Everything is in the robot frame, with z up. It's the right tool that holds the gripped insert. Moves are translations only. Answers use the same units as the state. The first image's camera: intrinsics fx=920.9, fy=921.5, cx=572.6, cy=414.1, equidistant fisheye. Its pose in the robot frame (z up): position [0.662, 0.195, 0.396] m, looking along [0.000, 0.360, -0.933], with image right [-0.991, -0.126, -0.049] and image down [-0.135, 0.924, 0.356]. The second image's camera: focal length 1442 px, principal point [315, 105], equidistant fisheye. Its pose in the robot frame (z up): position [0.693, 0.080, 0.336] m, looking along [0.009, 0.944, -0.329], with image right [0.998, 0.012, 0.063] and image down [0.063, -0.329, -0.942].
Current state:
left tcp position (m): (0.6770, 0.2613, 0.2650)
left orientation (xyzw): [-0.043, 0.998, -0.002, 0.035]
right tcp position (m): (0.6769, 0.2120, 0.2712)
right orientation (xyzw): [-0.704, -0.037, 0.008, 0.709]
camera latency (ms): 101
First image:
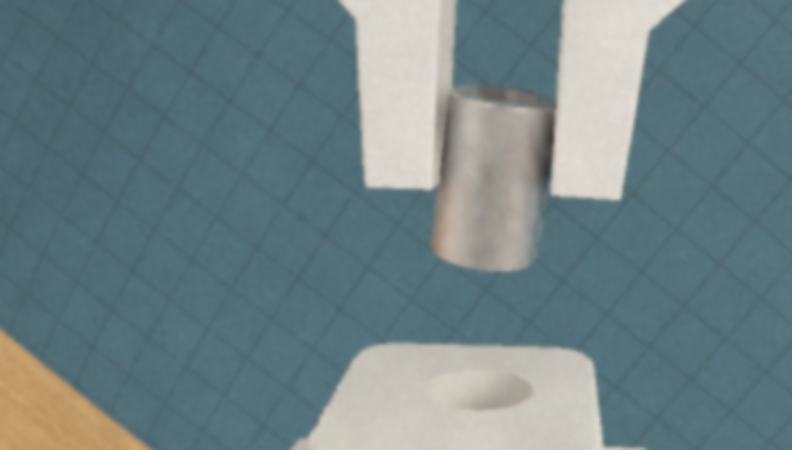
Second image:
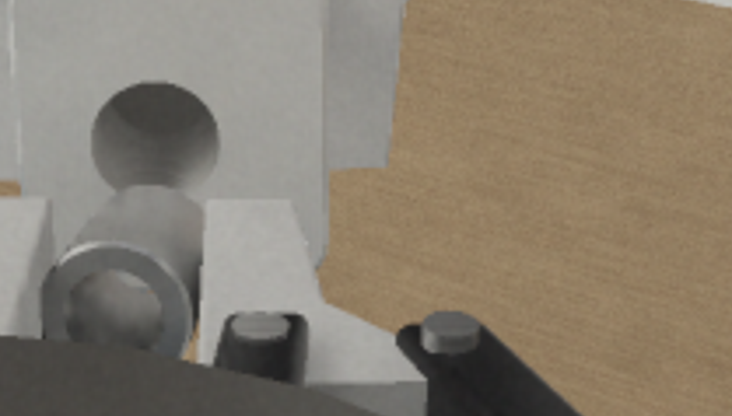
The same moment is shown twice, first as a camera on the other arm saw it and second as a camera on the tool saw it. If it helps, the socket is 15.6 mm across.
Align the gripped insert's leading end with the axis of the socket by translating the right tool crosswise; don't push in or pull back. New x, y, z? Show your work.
Now at (0.6769, 0.2120, 0.2712)
Move by (-0.0004, 0.0002, 0.0059)
x: 0.6769 - 0.0004 = 0.6765
y: 0.2120 + 0.0002 = 0.2122
z: 0.2712 + 0.0059 = 0.2771
Answer: (0.6765, 0.2122, 0.2771)
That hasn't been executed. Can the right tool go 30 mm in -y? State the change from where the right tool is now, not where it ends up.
(0.0000, -0.0300, 0.0000)
